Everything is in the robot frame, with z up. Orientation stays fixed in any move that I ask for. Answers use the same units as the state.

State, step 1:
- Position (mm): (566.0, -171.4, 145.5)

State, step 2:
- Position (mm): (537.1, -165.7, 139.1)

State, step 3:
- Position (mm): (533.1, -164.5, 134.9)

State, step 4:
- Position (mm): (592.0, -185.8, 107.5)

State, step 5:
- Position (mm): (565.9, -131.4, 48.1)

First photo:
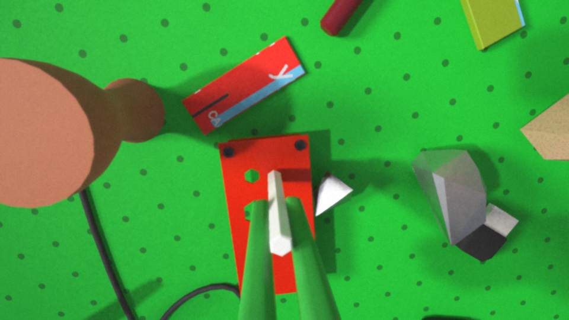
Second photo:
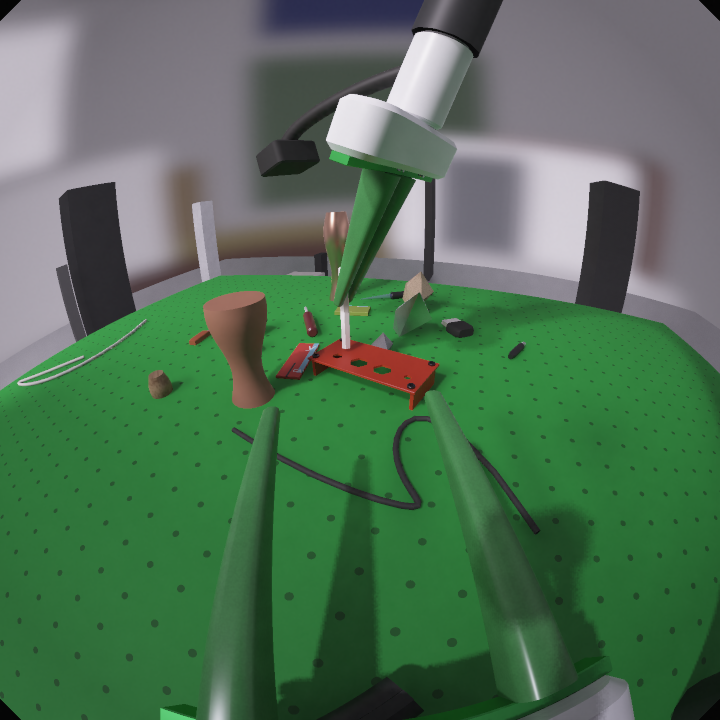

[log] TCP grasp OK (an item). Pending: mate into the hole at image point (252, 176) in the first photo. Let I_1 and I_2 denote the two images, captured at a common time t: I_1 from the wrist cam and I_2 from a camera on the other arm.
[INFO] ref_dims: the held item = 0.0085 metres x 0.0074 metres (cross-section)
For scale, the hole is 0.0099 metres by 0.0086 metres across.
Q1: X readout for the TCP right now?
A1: 565.9
